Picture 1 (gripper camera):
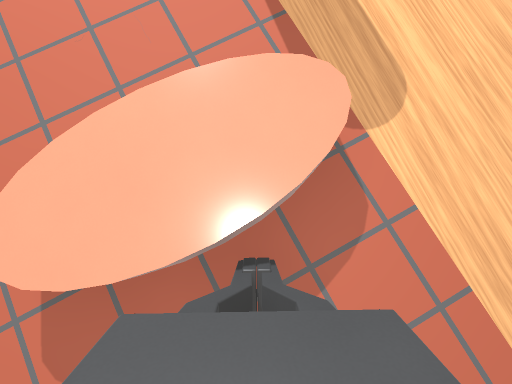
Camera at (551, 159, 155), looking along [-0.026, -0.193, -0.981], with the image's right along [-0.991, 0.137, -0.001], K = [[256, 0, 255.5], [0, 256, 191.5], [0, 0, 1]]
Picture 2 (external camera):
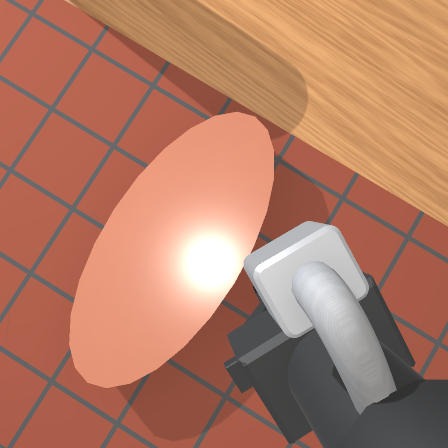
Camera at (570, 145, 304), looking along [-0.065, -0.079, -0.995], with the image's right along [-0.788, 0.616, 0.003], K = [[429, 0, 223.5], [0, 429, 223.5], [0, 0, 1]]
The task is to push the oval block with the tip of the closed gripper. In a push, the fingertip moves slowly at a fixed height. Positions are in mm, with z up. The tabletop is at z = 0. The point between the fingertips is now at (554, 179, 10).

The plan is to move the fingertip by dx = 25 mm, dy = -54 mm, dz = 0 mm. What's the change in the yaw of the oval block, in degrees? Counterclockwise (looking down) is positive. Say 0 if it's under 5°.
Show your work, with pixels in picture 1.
The push goes from (256, 280) to (201, 189).
In picture 1, it goes mostly up.
The center of mass is at (184, 171). Projected to the push's height, it's at (188, 174).
The push's line passes through the center of mass.
Pushing up, through the center of mass, slides it with almost no turn.
Answer: 0

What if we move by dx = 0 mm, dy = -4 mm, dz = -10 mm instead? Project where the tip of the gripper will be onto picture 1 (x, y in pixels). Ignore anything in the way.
(255, 271)
